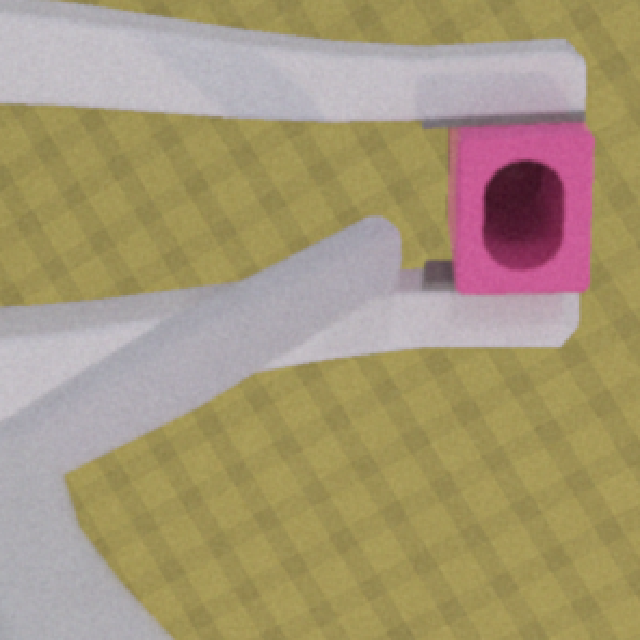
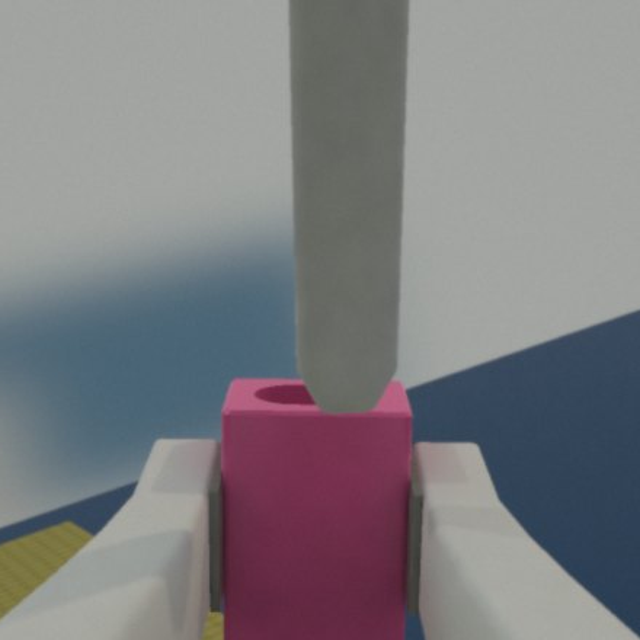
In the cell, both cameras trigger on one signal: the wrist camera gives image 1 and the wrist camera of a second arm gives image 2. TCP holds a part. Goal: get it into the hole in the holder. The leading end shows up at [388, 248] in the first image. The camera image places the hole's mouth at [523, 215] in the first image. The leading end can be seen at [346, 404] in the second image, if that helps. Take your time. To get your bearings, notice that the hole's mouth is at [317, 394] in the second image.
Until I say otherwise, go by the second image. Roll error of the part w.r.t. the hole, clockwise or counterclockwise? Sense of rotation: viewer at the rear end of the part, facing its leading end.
Counterclockwise
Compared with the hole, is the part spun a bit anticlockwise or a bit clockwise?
anticlockwise
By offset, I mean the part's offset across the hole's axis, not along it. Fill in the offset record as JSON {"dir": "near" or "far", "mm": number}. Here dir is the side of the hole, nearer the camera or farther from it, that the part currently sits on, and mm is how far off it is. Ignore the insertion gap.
{"dir": "near", "mm": 14.7}
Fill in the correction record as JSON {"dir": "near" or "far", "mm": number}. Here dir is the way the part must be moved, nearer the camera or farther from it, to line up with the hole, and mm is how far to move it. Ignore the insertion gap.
{"dir": "far", "mm": 14.7}
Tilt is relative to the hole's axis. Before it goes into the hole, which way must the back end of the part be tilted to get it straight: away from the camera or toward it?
The back end must be tilted 19° away from the camera.
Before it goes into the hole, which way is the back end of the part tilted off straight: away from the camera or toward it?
The back end is tilted 19° toward the camera.
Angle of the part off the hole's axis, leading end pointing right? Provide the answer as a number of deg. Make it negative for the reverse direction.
+1
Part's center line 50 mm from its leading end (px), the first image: [205, 350]
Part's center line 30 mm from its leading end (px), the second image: [348, 79]
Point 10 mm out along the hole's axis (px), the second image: [318, 298]
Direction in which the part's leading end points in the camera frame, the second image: [0.02, 0.83, 0.56]
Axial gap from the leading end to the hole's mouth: 2.7 mm
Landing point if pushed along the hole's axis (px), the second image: [346, 432]
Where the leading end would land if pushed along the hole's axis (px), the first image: [388, 243]
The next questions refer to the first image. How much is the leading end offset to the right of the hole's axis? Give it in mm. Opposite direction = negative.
-14.4
